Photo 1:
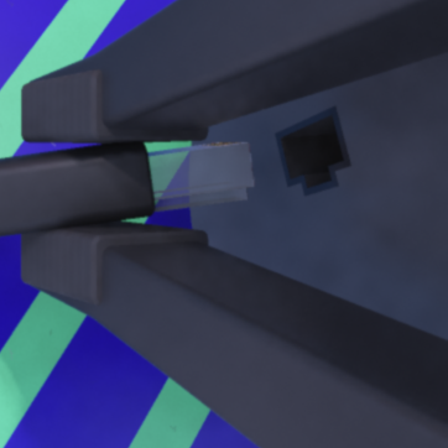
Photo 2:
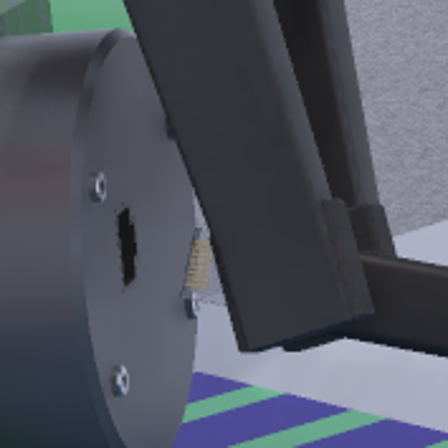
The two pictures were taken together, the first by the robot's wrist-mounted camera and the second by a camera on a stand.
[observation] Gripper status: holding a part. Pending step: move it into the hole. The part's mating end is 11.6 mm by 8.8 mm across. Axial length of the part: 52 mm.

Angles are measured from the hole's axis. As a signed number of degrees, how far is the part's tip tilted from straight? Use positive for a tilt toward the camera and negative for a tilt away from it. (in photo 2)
+4°
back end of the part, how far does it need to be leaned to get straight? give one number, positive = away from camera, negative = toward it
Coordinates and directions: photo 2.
-4°
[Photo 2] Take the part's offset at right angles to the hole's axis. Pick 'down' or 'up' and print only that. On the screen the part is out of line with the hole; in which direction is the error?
down
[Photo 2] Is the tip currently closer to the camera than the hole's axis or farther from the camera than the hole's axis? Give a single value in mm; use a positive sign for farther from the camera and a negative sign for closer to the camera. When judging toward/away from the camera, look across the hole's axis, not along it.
1
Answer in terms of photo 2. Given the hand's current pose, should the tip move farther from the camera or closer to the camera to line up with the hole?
closer
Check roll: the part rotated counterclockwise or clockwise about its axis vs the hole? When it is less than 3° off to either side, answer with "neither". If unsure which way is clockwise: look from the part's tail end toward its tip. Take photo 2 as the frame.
clockwise
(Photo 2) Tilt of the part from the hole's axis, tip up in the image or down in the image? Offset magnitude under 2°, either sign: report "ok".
up
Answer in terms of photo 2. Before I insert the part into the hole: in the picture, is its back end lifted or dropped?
Dropped
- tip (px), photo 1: [238, 162]
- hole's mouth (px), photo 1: [310, 148]
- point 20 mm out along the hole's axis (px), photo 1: [191, 157]
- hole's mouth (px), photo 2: [126, 246]
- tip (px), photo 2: [190, 262]
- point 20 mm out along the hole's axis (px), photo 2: [246, 239]
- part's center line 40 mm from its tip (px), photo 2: [430, 308]
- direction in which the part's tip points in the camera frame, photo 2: [-0.98, -0.18, 0.05]
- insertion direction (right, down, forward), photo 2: [-0.99, 0.07, 0.10]
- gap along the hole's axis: 10 mm
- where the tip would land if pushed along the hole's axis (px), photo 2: [129, 266]
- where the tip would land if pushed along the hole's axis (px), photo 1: [296, 158]
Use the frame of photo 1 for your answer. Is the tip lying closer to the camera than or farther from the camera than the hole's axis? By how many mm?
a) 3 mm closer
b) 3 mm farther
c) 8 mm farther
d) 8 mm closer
b
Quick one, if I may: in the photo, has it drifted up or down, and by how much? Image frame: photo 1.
Down, 1 mm
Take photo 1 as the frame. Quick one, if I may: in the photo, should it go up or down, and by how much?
Up, 1 mm
